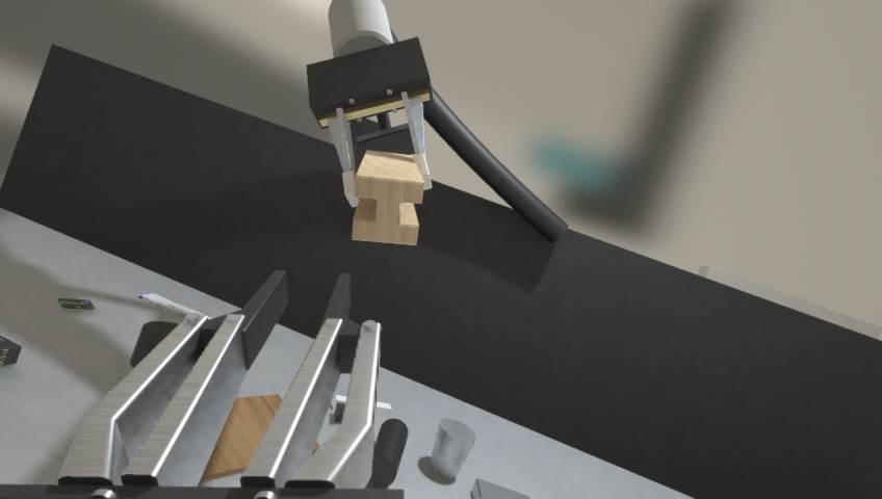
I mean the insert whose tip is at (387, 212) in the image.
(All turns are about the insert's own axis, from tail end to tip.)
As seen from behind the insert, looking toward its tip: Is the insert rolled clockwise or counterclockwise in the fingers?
Counterclockwise
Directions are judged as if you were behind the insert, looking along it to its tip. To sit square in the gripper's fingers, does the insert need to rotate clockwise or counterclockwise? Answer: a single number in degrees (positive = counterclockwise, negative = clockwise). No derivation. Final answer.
-21
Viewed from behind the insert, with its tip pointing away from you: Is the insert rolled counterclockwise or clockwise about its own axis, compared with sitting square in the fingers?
Counterclockwise
